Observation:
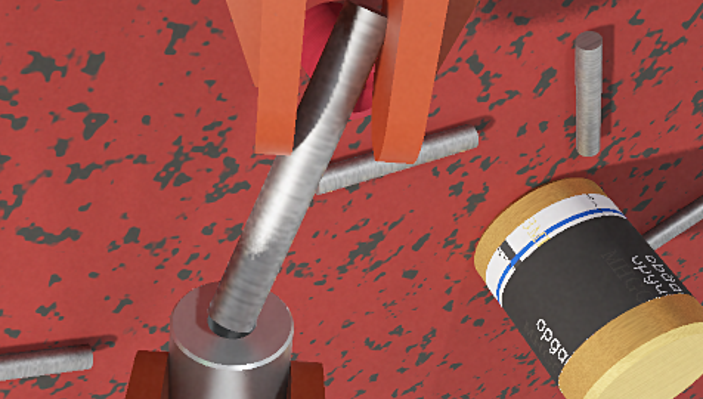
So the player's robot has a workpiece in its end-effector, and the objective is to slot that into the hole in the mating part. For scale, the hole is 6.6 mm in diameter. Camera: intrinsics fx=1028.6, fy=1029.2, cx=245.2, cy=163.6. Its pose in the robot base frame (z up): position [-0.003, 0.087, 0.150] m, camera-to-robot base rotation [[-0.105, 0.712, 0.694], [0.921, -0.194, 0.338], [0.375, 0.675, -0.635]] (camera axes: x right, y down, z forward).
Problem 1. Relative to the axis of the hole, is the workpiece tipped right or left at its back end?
Right
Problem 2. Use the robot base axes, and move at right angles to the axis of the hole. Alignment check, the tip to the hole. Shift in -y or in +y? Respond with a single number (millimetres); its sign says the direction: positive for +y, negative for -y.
+1.6
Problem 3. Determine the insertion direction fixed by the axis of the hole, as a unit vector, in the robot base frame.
[0.99, 0.00, 0.15]
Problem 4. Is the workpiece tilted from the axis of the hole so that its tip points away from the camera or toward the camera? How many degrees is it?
Toward, 21 degrees
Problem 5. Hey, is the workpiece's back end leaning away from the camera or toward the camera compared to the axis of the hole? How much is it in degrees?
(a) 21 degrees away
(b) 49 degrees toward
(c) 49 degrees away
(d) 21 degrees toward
a
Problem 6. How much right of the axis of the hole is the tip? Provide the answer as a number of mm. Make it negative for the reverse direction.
-0.3
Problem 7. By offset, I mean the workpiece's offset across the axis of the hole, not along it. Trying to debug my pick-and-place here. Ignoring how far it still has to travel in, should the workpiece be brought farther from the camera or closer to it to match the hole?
Farther
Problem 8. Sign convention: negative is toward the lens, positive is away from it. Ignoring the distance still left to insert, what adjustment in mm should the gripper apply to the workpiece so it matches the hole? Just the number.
3.1
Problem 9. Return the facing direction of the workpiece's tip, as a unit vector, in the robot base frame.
[0.85, -0.44, 0.29]
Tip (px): (230, 319)
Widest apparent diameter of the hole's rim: 49 px
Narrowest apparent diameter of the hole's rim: 35 px
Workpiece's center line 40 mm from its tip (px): (359, 34)
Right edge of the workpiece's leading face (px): (252, 327)
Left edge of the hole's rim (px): (207, 319)
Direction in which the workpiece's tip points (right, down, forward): [-0.39, 0.89, 0.25]
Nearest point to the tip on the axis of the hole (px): (233, 302)
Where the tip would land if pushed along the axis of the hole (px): (228, 338)
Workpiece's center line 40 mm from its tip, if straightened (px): (244, 49)
